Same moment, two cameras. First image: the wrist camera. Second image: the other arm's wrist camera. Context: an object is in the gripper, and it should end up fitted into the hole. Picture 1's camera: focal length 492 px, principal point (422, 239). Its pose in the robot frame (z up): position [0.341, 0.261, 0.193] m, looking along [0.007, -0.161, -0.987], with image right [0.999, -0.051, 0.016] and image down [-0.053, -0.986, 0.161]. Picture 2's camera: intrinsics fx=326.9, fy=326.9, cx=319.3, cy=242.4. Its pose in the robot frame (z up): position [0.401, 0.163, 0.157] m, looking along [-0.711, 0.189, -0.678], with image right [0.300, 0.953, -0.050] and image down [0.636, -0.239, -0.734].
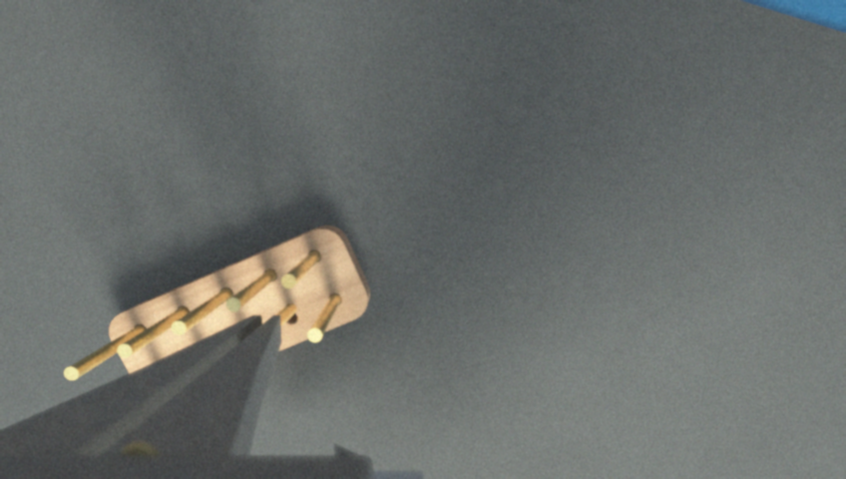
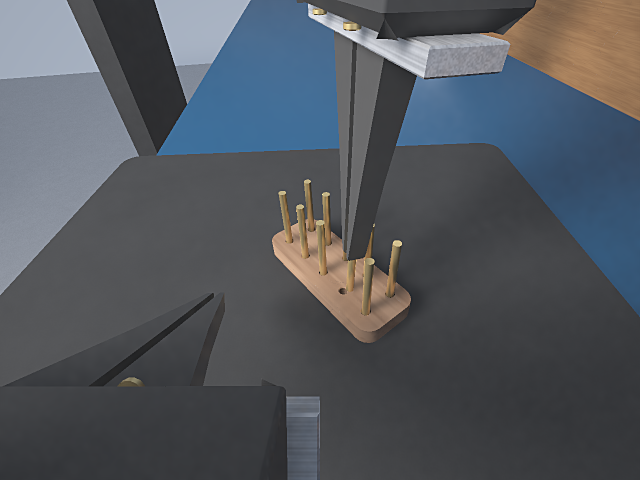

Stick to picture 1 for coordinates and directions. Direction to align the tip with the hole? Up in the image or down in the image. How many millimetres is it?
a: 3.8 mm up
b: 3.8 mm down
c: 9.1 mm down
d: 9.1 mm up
b
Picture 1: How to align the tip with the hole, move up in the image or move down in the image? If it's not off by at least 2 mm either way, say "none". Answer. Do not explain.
Down
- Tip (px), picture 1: (291, 308)
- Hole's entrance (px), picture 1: (291, 318)
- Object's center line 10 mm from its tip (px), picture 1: (283, 315)
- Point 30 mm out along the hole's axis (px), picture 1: (268, 347)
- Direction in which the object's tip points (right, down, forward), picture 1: [0.01, -0.11, 0.99]
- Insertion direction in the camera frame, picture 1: [-0.02, -0.16, 0.99]
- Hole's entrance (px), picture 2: (343, 290)
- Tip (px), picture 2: (349, 288)
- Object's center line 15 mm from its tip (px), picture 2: (351, 270)
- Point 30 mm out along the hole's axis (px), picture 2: (343, 252)
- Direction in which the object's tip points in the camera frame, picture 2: [0.00, 0.76, 0.65]
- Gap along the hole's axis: 0.3 mm
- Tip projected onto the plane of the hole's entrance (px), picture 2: (349, 289)
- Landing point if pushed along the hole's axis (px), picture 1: (291, 308)
